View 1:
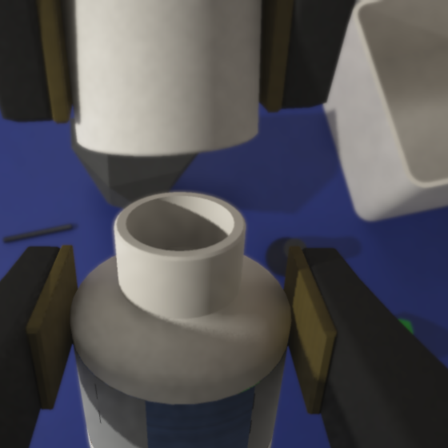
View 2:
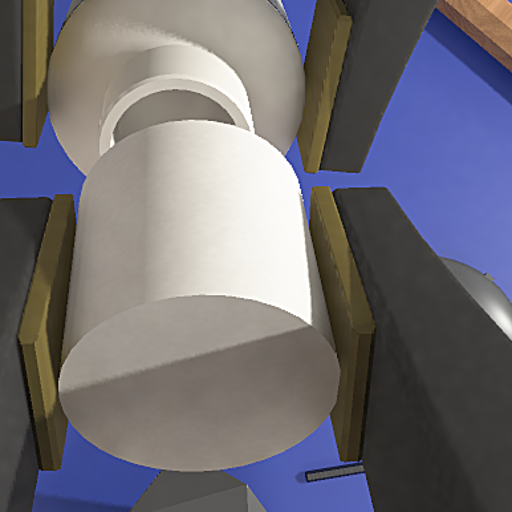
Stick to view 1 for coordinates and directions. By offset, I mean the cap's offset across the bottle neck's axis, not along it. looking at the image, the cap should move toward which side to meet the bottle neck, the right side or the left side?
the right side
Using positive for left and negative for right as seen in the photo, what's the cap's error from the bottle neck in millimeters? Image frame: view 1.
+2 mm
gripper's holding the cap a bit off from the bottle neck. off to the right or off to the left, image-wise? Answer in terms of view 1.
to the left
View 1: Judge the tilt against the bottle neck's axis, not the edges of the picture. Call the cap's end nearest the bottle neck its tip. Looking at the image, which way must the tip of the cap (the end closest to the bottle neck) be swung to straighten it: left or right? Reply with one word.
left
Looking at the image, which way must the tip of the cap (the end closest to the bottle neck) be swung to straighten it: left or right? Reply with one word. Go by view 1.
left
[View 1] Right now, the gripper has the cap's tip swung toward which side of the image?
Right
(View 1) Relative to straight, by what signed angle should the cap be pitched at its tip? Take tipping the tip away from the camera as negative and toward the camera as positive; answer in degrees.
-9°
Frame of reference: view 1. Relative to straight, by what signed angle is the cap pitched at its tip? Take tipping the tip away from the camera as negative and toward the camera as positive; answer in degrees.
+9°
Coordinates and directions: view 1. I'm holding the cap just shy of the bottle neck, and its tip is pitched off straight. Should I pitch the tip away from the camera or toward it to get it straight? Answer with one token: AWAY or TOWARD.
AWAY
